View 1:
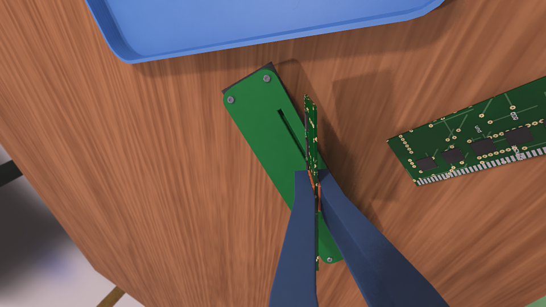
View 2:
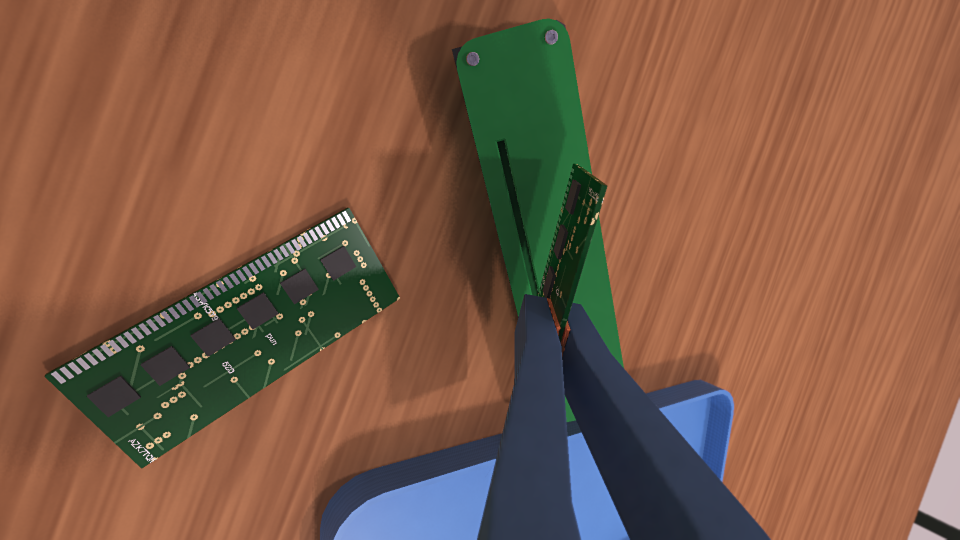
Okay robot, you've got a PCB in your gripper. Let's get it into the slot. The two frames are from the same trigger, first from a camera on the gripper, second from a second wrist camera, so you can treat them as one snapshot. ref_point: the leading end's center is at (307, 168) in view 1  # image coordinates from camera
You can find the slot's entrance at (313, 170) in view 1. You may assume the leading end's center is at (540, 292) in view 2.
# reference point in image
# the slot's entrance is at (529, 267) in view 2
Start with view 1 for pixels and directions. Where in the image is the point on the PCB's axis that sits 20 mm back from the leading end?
(311, 183)

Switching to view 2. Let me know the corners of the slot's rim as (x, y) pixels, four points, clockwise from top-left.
(497, 146), (505, 144), (555, 368), (549, 369)

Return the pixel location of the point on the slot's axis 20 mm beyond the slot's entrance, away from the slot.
(535, 289)

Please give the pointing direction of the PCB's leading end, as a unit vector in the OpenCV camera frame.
[0.01, -0.36, 0.93]

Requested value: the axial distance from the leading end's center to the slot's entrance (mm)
7.7

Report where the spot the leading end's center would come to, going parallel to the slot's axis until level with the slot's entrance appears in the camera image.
(538, 283)

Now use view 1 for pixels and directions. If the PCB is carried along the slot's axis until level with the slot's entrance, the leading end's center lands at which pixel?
(305, 163)

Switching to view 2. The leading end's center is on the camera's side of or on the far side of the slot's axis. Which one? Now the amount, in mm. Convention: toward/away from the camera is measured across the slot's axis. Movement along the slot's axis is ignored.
7.0 mm to the far side

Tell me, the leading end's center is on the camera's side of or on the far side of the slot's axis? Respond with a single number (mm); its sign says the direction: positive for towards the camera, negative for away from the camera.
-7.0

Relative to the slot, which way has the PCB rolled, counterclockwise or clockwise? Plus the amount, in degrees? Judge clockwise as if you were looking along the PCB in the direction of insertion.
25° clockwise

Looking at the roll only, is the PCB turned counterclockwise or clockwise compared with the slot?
Clockwise

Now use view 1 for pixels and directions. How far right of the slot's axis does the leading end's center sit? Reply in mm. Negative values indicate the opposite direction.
-3.1

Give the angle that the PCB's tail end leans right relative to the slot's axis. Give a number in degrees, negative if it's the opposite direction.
0
